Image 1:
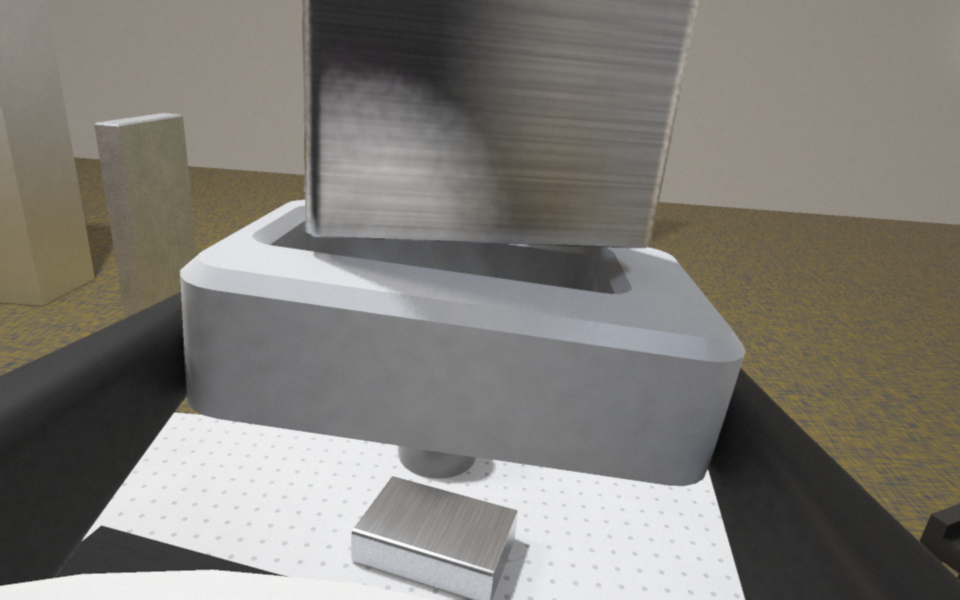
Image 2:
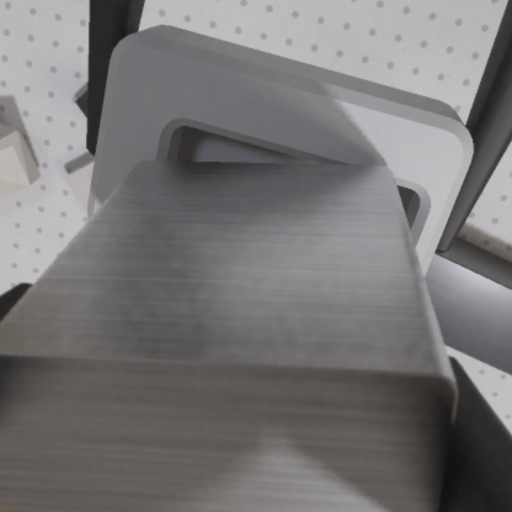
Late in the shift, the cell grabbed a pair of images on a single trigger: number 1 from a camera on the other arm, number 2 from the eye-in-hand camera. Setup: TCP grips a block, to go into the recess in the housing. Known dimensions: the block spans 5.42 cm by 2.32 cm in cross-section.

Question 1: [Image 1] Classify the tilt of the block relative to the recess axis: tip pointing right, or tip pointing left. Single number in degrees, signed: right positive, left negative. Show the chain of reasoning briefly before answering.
Tip at (476,224)
30 mm back along its center line: (494,30)
If it were straight, that would be at (501,31)
The difference has a component of 7.9 px left
At about 6.65 px/mm, that's 7.9 / 6.65 = 1.2 mm
Its rear end leans asin(1.2 / 30) = 2° that way, so its tip points right
So: 2
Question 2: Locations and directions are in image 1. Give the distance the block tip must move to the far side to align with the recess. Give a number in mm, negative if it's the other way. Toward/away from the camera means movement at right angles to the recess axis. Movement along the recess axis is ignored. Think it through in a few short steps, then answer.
Image 1: tip at (476,224), recess at (448,243)
Image 2: tip at (261,216), recess at (282,213)
Let g be the gap along the axis, d the offset away from image 1's camera, and s the offset to the right in image 1
s ≈ 4.4 mm
In image 1 it looks 3.8 mm out along the axis: 0.96 g + 0.28 d - 0.01 s = 3.8
In image 2 it looks 1.8 mm out along the axis: 0.32 g + 0.95 d + 0.05 s = 1.8
Solving: g = 3.9 mm, d = 0.3 mm
So: -0.3
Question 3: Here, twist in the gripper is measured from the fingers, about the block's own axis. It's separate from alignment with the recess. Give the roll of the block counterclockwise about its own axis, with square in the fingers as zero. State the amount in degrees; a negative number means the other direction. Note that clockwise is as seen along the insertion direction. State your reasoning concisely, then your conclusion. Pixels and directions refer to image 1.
Across its tip, its midline runs from (310,217) to (626,230)
Square in the fingers, that would run from (313,211) to (634,236)
So it's rolled about 8° counterclockwise
So: 8
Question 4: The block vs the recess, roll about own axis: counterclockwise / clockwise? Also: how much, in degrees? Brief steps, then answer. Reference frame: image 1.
Across its tip, its midline runs from (310,217) to (626,230)
Matched to the recess, that would run from (318,208) to (638,240)
So it's rolled about 14° counterclockwise
So: counterclockwise, 14°
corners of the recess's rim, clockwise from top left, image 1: (258,239), (311,205), (601,247), (621,291)
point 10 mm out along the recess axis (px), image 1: (455,185)
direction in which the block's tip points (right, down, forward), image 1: [-0.09, 0.93, 0.36]
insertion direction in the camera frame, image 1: [-0.13, 0.92, 0.36]
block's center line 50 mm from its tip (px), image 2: (236,321)
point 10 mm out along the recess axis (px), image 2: (278,228)
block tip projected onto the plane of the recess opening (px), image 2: (263,210)
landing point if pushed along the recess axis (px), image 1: (474,246)
